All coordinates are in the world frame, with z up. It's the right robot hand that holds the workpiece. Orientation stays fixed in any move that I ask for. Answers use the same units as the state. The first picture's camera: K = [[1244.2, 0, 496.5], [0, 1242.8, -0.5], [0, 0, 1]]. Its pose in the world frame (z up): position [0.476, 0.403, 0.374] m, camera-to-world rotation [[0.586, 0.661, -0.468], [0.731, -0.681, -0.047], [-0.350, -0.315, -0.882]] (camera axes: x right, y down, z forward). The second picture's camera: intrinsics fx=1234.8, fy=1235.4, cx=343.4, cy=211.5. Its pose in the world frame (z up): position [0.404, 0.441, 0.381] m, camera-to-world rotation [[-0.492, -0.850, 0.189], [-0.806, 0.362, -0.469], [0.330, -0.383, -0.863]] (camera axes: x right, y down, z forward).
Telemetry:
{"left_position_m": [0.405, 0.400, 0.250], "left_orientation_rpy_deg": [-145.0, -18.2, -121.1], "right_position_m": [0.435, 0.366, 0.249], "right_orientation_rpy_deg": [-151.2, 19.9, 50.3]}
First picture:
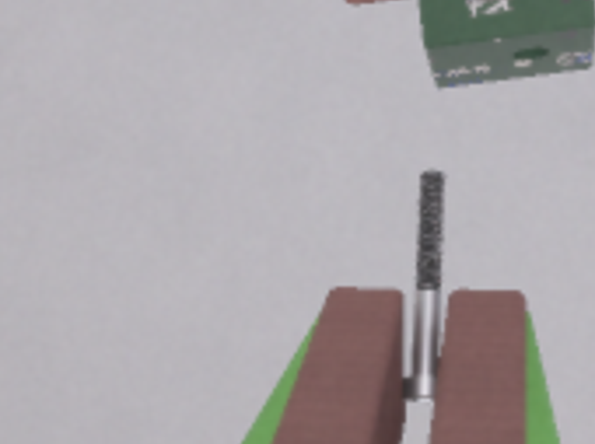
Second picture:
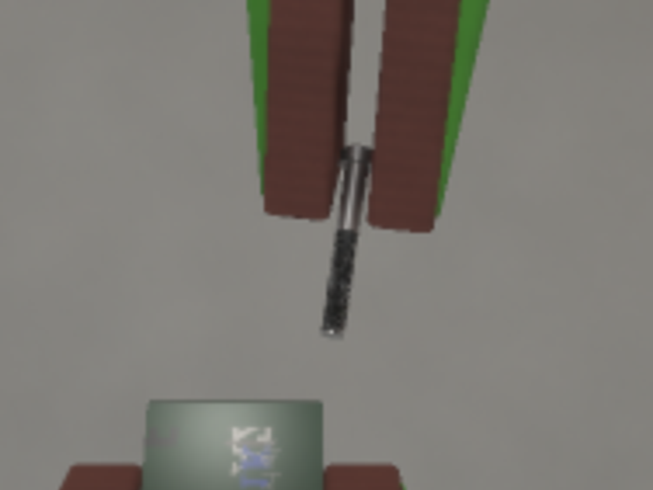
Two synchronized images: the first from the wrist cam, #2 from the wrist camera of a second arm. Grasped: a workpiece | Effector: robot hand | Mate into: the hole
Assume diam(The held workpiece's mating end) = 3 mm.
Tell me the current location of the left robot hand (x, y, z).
[0.405, 0.400, 0.250]
